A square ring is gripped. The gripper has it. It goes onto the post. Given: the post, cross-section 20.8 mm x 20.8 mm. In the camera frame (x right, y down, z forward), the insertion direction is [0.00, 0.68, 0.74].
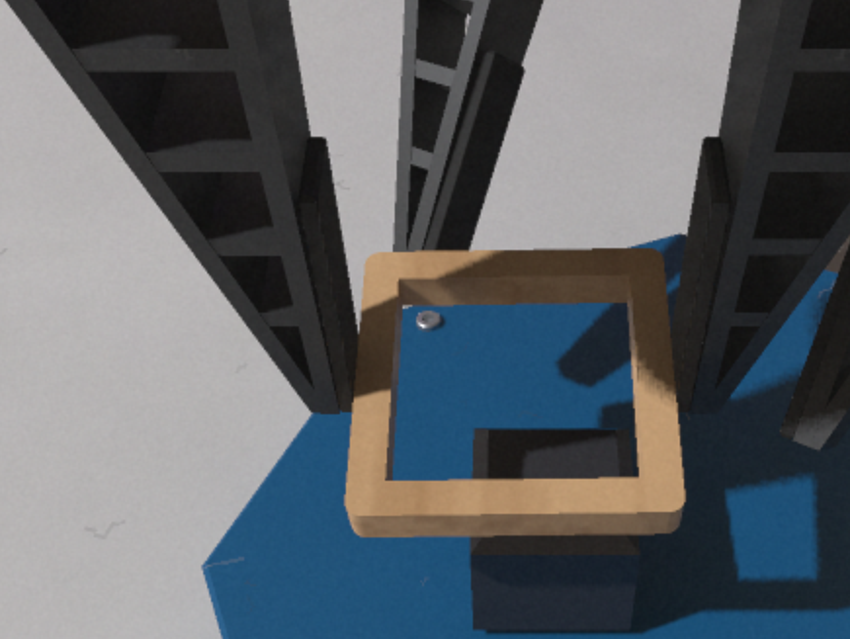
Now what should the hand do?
Tilt the square ring's upper end 10 degrees away from the camera, pivoting on its bottom. Shift the square ring 4.8 mm right. Then slide it straight on.

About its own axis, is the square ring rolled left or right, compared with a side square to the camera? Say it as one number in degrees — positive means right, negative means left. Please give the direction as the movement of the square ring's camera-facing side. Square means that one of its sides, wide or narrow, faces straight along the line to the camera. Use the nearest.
-2
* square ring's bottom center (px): (515, 398)
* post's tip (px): (553, 478)
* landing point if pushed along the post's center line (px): (515, 474)
